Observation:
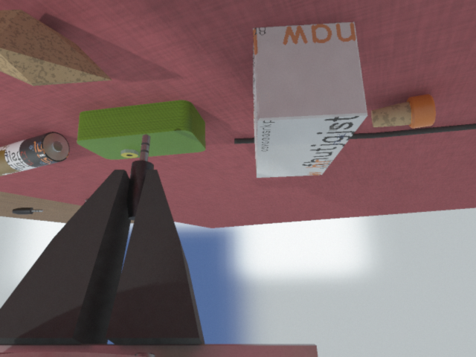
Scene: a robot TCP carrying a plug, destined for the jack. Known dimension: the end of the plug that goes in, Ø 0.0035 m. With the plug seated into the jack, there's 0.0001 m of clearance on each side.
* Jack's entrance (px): [129, 155]
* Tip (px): [146, 135]
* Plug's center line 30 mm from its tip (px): [138, 201]
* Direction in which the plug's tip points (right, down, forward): [0.00, -0.92, 0.39]
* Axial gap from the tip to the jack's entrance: 6.5 mm
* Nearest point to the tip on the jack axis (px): [128, 166]
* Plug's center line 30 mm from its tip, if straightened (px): [144, 203]
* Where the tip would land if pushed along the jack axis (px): [147, 121]
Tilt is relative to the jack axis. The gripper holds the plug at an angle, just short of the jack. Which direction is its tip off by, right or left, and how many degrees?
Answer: Right, 4 degrees
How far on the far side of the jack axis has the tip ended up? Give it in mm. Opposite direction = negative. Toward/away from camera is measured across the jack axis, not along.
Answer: -49.5
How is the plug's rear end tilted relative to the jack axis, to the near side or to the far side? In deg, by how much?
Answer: Near side, 7 degrees
